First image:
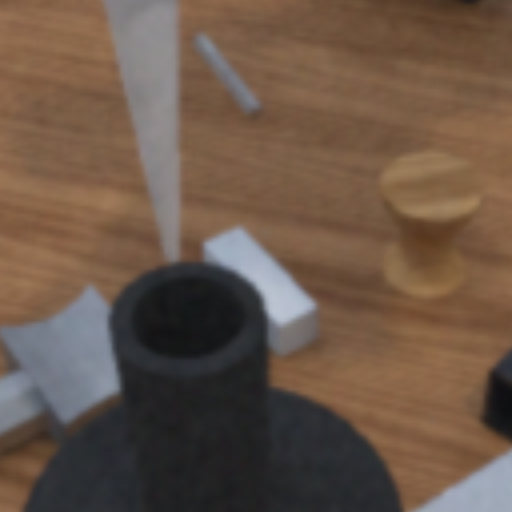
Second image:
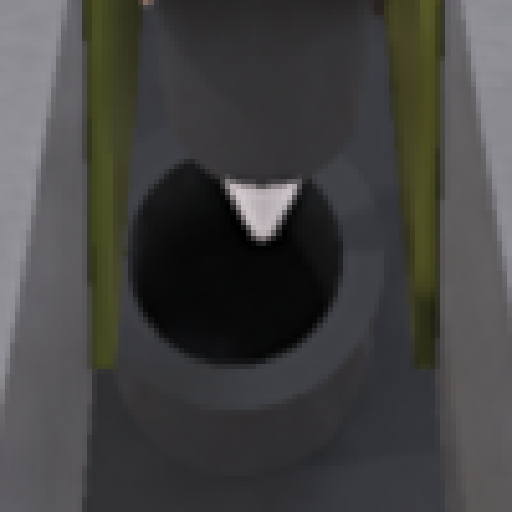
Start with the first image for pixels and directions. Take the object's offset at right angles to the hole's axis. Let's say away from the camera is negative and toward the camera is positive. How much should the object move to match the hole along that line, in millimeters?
+1.9 mm

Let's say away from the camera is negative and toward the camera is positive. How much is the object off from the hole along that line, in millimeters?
-1.9 mm

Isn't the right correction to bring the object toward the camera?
Yes

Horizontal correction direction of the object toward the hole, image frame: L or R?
R
